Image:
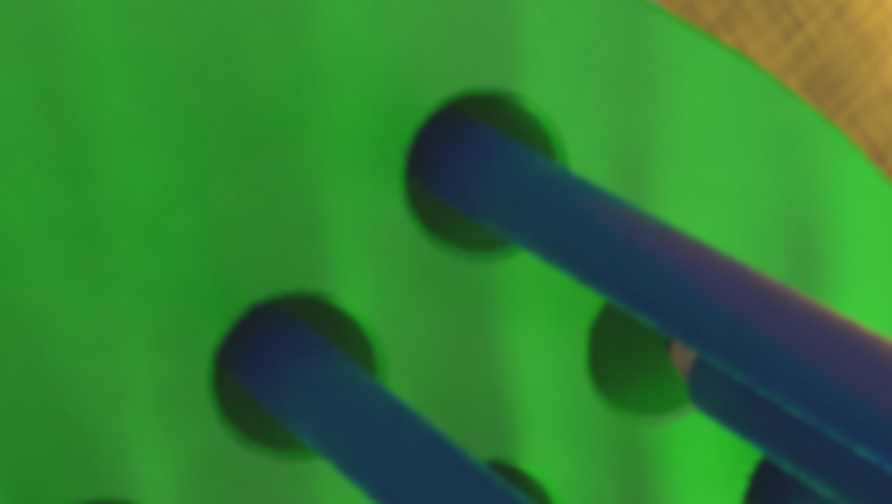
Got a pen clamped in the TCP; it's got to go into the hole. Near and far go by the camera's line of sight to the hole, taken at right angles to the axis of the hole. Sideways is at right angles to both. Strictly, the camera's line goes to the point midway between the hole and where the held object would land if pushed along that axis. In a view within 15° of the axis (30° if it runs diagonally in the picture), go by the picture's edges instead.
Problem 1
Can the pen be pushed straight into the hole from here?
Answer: Yes. It's lined up and straight, so slide it straight in.
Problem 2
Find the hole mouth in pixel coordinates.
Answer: (659, 348)
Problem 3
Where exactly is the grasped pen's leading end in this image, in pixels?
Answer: (667, 343)
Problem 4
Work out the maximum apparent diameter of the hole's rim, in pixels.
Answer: 147
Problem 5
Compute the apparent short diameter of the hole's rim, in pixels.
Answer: 131
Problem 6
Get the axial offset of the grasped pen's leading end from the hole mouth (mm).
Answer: 3.4
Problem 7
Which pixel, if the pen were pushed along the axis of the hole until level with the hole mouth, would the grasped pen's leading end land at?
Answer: (654, 334)
